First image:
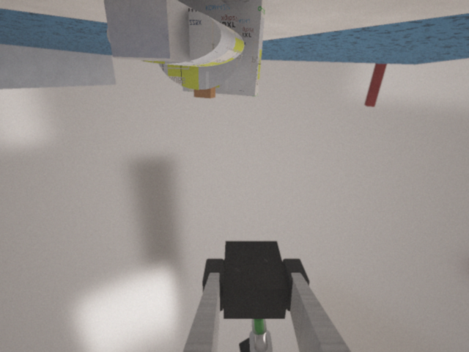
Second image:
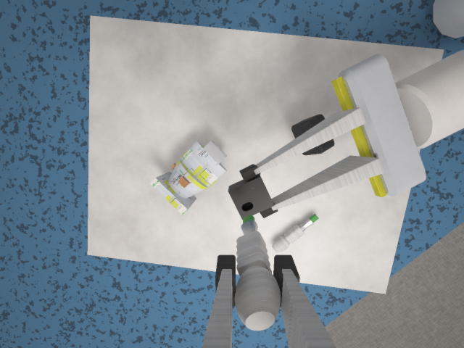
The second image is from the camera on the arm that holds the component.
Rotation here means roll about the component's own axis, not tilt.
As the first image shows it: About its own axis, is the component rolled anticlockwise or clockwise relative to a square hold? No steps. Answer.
clockwise
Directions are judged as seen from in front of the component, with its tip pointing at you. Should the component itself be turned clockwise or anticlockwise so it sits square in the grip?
anticlockwise
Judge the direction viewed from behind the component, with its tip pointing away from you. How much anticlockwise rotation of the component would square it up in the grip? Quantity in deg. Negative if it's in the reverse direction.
-26
